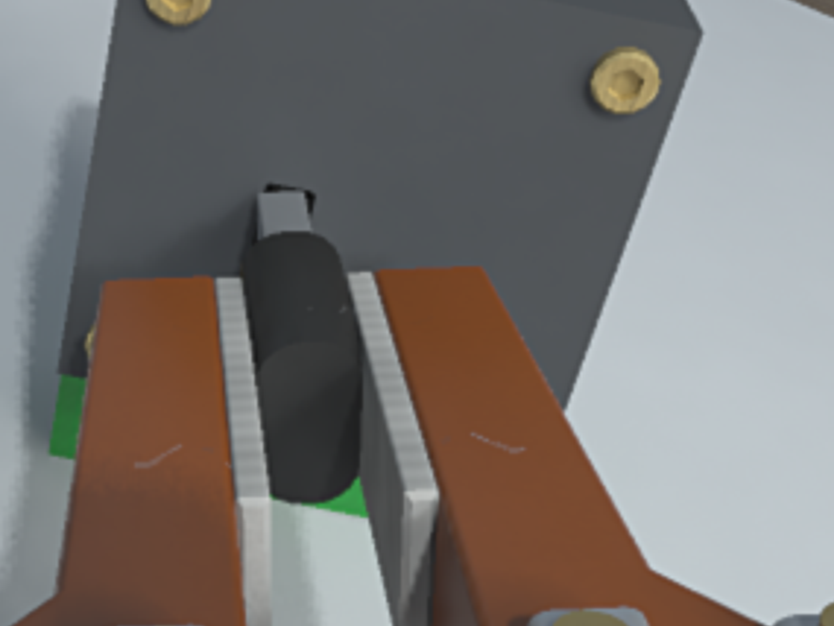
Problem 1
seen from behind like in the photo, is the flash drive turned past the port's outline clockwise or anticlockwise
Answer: anticlockwise

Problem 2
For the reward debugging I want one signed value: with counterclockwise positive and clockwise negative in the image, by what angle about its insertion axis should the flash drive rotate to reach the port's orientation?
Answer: -12°

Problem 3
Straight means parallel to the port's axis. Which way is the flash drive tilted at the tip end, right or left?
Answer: Left

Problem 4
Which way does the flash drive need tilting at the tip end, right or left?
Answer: Right

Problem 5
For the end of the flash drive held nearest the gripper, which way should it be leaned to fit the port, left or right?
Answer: left
